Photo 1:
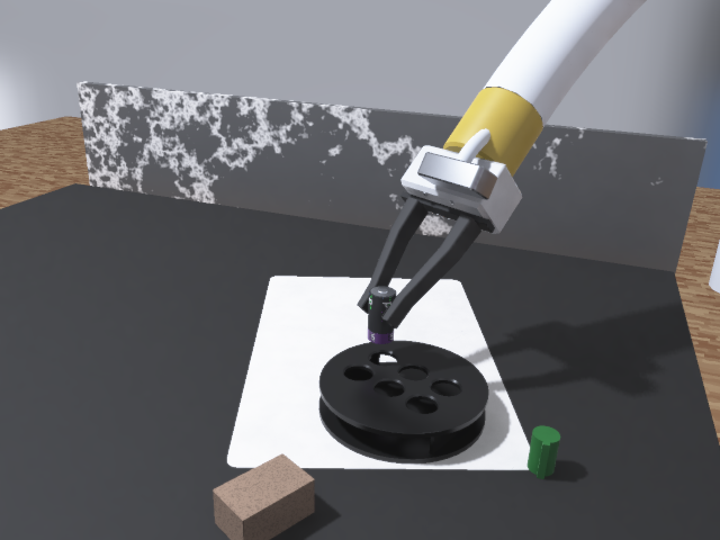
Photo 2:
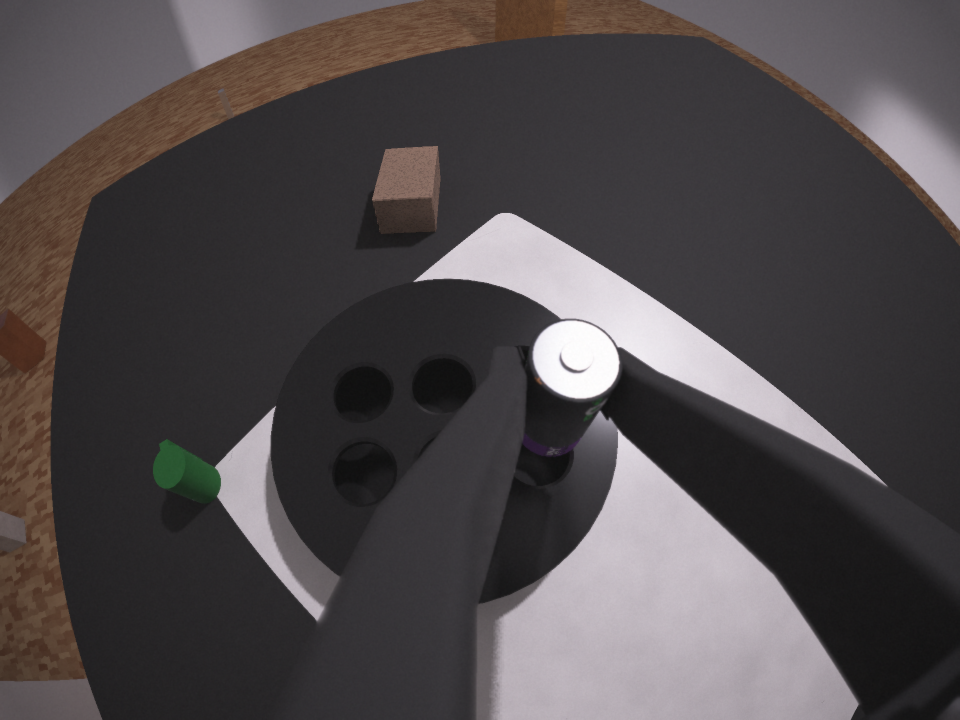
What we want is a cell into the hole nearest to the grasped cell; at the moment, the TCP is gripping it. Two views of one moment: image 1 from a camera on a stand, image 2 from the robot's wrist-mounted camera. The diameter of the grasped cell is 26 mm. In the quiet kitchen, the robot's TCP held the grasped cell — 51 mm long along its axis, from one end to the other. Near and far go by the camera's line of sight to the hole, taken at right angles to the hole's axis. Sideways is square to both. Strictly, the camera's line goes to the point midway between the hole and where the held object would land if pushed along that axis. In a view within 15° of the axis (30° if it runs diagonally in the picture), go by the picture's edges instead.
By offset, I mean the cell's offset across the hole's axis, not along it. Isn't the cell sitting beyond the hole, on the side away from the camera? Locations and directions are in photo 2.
Yes
